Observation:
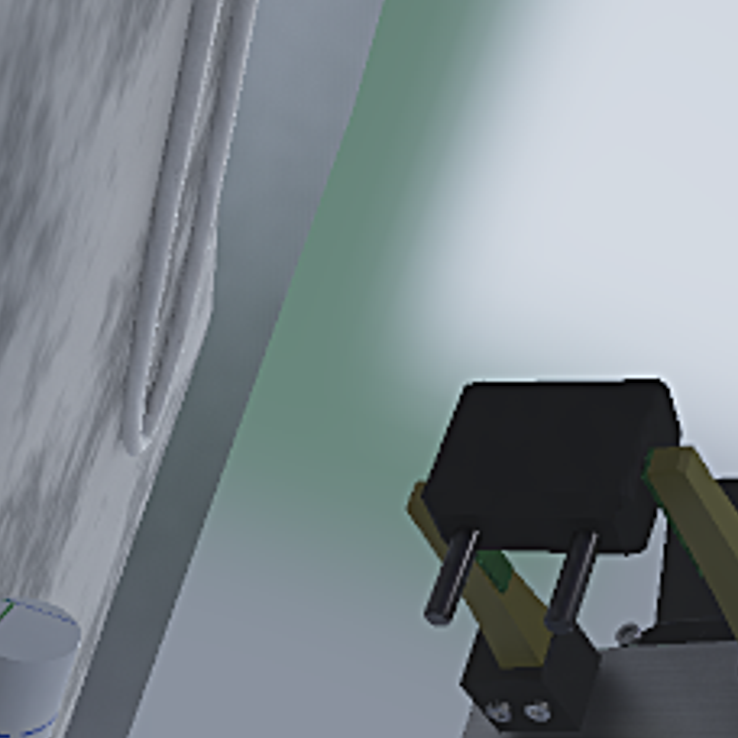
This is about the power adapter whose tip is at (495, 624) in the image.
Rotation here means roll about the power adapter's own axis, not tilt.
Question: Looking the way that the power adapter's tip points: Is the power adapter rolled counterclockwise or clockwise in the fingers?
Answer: counterclockwise
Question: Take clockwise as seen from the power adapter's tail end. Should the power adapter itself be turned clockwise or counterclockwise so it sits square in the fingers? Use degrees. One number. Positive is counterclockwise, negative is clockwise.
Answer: -10
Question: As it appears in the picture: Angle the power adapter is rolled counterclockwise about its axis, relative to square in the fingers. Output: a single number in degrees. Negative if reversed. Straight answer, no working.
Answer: -10
